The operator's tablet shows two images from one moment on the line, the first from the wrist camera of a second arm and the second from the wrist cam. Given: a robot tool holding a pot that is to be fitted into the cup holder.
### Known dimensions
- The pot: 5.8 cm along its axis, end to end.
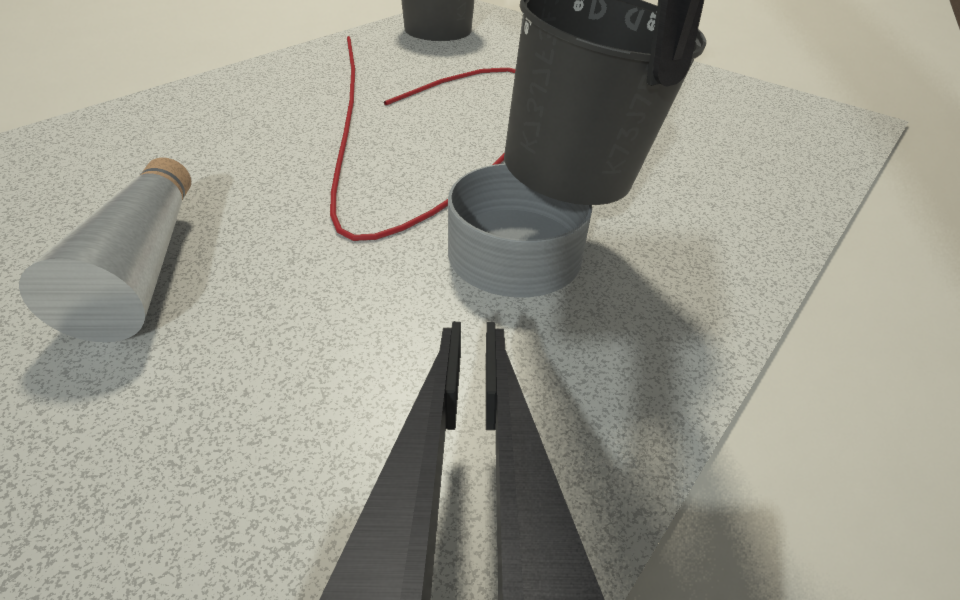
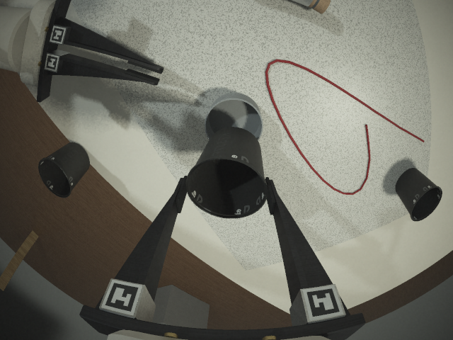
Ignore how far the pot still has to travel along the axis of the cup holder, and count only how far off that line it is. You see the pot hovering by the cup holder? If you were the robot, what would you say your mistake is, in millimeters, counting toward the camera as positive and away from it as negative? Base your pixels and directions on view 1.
-13 mm
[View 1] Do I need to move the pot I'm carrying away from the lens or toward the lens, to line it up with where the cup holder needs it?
I need to move it toward the lens.
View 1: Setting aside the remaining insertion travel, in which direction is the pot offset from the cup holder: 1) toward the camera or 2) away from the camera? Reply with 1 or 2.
2
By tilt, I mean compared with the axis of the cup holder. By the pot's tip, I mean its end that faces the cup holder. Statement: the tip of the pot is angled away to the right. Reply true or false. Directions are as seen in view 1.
false
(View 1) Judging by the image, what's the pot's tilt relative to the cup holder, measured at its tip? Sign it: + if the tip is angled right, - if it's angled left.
-7°
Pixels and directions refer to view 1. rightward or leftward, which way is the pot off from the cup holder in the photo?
rightward
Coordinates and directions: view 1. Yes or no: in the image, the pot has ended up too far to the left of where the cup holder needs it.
No
